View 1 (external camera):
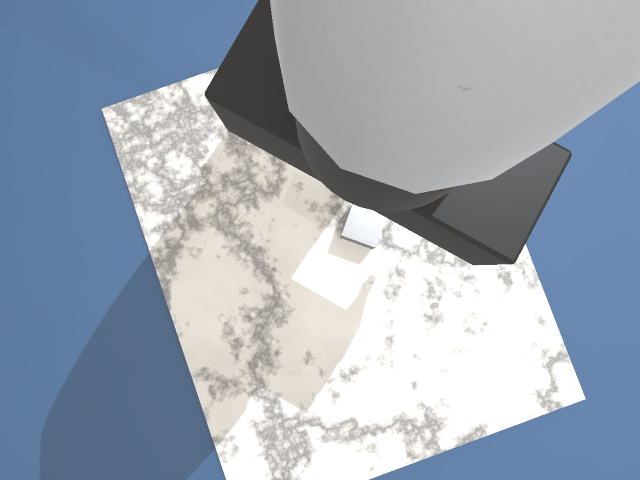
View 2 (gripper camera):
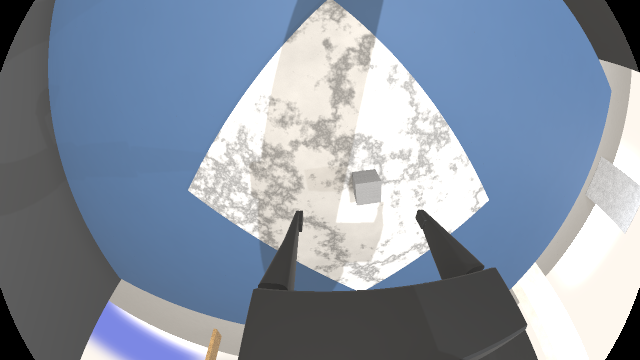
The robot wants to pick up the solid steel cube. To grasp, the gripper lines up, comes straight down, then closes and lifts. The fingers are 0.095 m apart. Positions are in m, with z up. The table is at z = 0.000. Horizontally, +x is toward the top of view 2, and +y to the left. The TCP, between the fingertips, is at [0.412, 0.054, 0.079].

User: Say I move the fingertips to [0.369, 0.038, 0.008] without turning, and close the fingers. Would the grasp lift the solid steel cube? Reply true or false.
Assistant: false

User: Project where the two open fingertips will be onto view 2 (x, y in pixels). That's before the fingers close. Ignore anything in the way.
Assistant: [321, 205] and [398, 204]

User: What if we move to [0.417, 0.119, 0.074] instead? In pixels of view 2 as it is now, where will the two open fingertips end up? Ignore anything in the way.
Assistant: [227, 204] and [340, 206]
